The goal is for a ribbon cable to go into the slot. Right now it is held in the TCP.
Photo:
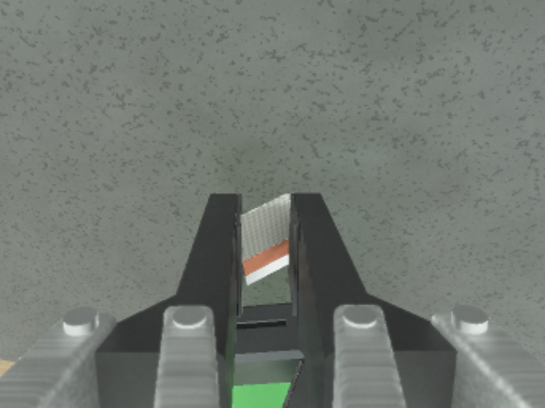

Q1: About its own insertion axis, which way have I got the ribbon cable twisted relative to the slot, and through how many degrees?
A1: Counterclockwise, through 27 degrees.
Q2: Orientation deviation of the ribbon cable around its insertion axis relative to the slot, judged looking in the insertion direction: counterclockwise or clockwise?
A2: counterclockwise
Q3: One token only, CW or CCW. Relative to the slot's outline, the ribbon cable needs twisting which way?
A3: CW
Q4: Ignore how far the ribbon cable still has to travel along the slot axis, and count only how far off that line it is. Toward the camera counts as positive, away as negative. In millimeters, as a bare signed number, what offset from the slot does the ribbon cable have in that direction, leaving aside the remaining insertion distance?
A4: 2.8
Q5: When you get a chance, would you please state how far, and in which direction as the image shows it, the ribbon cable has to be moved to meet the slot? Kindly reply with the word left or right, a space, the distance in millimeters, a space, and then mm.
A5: left 6.5 mm
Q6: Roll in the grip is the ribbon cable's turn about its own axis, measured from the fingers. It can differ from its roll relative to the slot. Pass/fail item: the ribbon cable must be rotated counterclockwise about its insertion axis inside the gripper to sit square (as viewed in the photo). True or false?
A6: False
